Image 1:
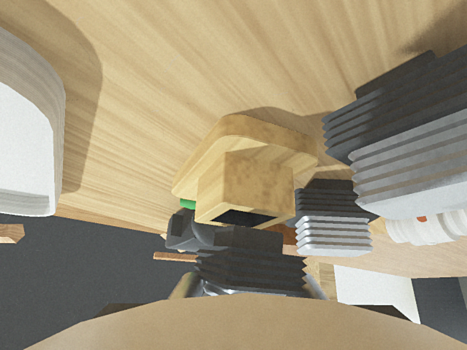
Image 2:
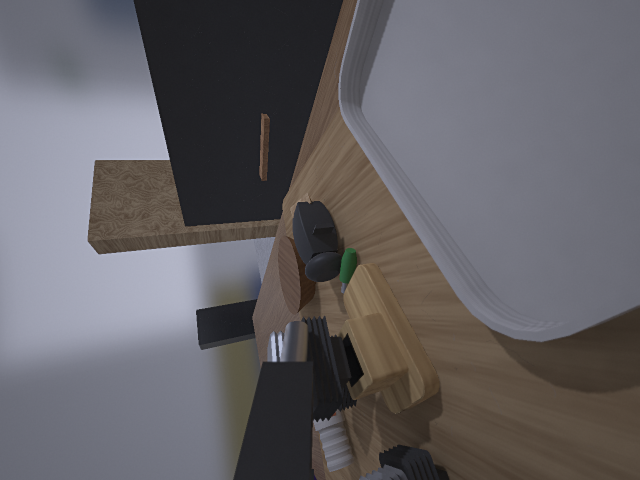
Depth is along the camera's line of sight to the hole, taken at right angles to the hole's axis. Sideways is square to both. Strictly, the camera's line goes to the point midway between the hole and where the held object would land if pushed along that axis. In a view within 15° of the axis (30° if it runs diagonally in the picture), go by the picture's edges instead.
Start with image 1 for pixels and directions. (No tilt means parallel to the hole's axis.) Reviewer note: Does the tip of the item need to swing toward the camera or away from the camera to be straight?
The tip needs to swing 8° away from the camera.
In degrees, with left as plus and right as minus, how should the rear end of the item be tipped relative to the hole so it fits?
-5°
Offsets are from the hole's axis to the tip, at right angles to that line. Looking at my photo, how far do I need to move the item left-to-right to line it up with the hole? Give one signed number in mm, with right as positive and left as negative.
-2.3 mm
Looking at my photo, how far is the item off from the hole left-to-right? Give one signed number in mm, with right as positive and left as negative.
+2.3 mm
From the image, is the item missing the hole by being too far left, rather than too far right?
No
